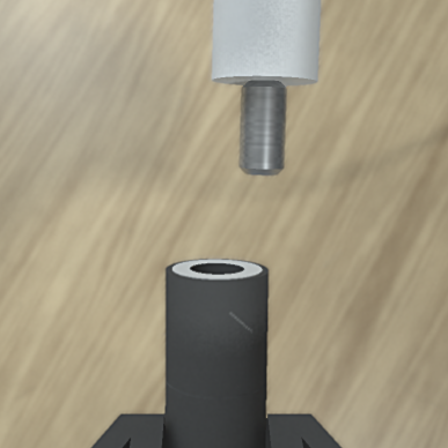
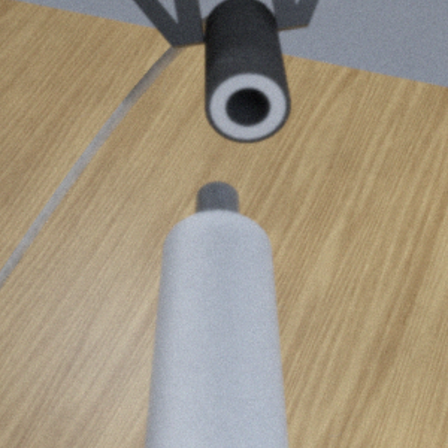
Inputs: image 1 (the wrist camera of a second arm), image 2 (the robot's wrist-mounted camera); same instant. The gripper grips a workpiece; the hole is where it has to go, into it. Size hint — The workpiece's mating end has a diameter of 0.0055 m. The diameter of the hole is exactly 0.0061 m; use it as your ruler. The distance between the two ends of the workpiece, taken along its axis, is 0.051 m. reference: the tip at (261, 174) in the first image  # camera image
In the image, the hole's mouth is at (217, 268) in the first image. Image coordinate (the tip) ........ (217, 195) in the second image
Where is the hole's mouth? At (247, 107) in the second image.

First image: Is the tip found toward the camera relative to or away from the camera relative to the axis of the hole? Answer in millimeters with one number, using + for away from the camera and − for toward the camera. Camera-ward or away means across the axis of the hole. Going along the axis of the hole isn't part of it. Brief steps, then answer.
The first image: tip at (261, 174), hole at (217, 268)
The second image: tip at (217, 195), hole at (247, 107)
Let g be the gap along the axis, d the offset away from the first image's camera, and s the offset to the right in the first image
s ≈ 4.9 mm
In the first image it looks 11.2 mm out along the axis: 0.98 g + 0.22 d - 0.01 s = 11.2
In the second image it looks 10.7 mm out along the axis: 0.51 g + 0.86 d + 0.01 s = 10.7
Solving: g = 10.0 mm, d = 6.4 mm
Answer: 6.4
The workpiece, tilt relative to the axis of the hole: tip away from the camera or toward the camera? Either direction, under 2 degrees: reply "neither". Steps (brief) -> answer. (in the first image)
If it were straight, the workpiece would be seen about 87° from end-on
It's seen about 87° from end-on
Its tail end leans 87 - 87 = 0°
Answer: neither
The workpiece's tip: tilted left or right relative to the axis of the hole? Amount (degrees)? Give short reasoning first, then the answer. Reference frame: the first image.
Tip at (261, 174)
10 mm back along its center line: (264, 90)
If it were straight, that would be at (262, 90)
The difference has a component of 1.4 px right
At about 8.52 px/mm, that's 1.4 / 8.52 = 0.2 mm
Its tail end leans asin(0.2 / 10) = 1° that way, so its tip points left
Answer: 1 degree left
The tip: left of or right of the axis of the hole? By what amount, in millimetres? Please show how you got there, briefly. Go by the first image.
Tip at (261, 174), hole at (217, 268)
Gap along the axis ≈ 10.1 mm
Pushed straight in, it lands at (260, 258)
Its miss has a component of 42.7 px right
Scale that way ≈ 8.68 px/mm
Offset = 42.7 / 8.68 = 4.9 mm
Answer: 4.9 mm right
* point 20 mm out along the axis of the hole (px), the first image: (218, 85)
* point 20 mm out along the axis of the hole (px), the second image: (256, 200)
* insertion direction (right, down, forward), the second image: [-0.01, -0.57, 0.82]
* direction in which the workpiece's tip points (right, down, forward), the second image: [0.01, -0.57, 0.82]
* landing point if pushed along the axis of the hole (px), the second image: (216, 150)
